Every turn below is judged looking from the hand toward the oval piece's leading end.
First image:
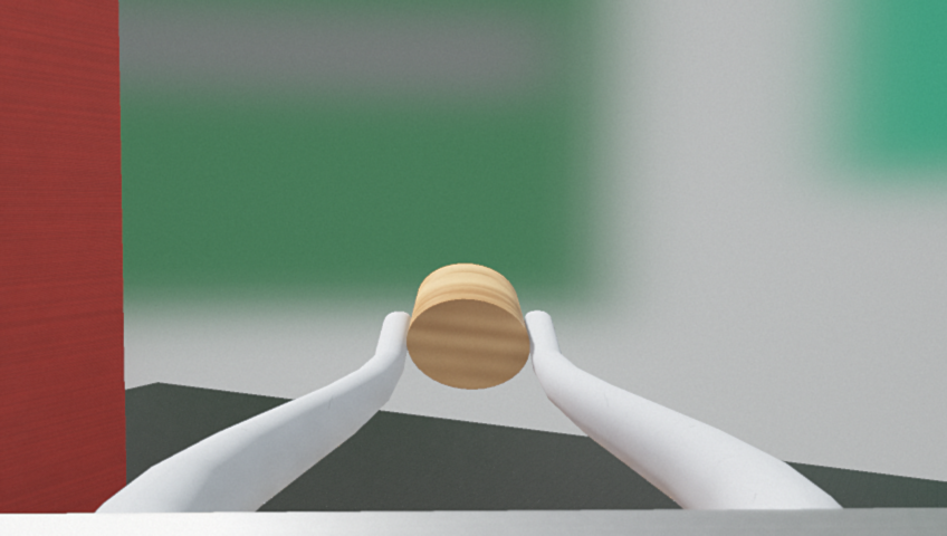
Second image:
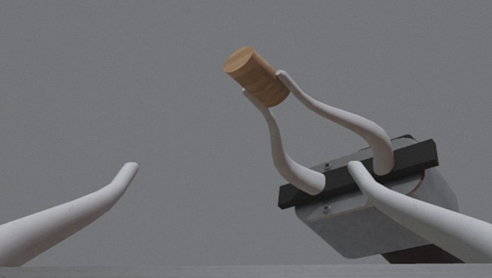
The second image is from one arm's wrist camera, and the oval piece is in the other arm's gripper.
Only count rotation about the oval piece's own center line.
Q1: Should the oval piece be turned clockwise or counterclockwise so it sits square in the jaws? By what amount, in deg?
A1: counterclockwise, 7 deg

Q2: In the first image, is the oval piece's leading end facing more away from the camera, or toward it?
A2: away
